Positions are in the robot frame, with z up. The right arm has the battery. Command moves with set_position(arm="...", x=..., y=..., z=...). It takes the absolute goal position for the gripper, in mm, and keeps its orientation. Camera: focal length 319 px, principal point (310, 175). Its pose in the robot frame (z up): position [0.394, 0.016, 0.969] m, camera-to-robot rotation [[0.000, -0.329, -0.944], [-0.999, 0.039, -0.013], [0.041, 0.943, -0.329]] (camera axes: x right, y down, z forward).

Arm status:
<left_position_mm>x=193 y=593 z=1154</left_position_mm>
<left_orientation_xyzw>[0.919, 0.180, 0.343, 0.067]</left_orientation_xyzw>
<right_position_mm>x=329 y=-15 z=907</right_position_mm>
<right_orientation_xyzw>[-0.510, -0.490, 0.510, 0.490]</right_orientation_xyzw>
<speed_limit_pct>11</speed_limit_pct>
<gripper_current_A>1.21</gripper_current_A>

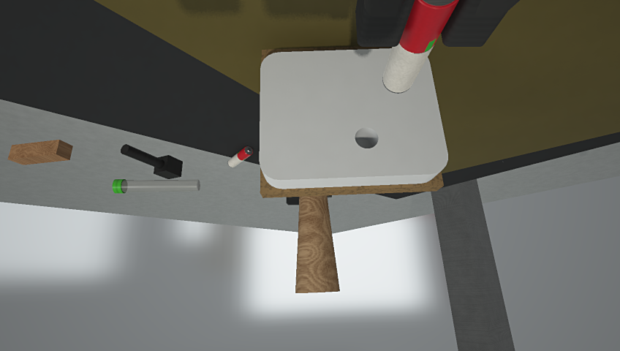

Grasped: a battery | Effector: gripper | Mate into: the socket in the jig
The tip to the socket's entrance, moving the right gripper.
set_position(arm="right", x=270, y=-15, z=901)
